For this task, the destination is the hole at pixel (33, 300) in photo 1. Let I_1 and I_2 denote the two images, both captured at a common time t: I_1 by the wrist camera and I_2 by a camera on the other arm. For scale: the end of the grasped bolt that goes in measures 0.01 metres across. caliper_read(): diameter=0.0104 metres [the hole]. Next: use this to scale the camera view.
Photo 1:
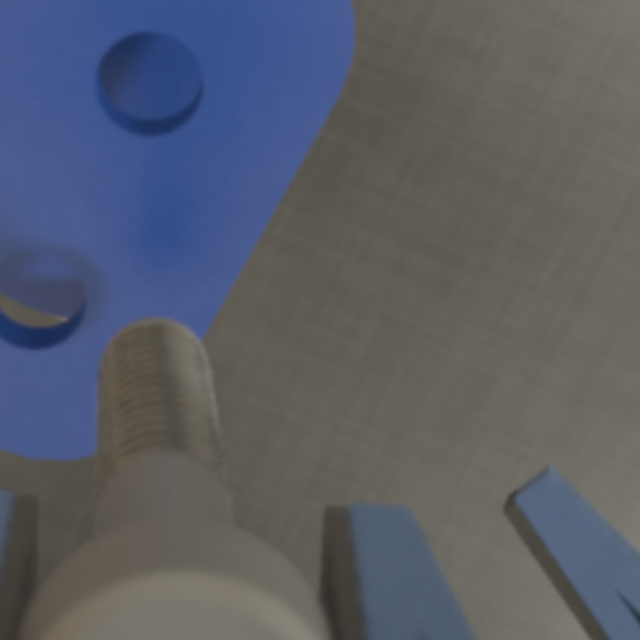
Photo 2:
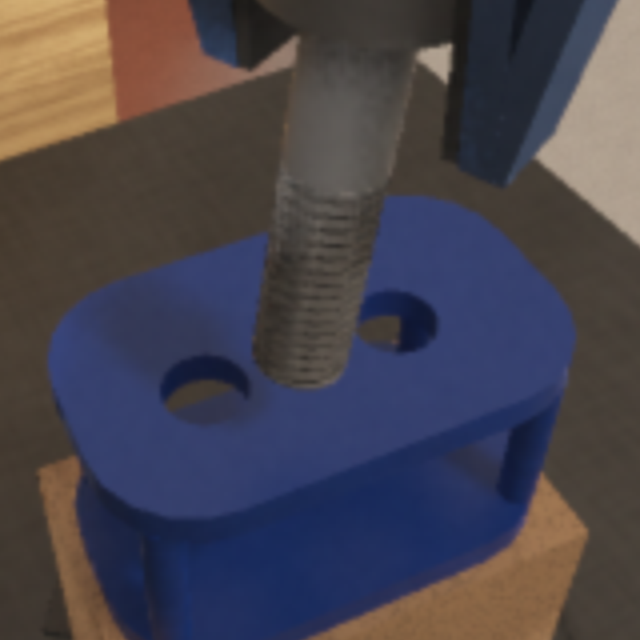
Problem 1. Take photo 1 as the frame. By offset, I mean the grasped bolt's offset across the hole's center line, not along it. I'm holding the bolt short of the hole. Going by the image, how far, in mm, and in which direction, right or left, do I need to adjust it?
12.1 mm, left

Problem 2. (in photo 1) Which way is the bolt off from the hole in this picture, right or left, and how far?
Right, 12.1 mm

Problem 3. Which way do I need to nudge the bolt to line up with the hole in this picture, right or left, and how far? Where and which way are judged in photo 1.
Left, 12.1 mm

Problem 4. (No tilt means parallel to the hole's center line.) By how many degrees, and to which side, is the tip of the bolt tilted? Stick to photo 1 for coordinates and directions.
3° to the left

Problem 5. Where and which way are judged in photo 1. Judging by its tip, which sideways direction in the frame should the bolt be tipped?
Right

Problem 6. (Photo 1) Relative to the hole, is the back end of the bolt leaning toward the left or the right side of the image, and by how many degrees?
Toward the right side, 3 degrees

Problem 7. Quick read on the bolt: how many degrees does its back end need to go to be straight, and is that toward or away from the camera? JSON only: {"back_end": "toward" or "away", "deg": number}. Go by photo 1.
{"back_end": "away", "deg": 6}

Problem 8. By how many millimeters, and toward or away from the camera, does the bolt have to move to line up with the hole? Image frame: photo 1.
2.5 mm away from the camera.
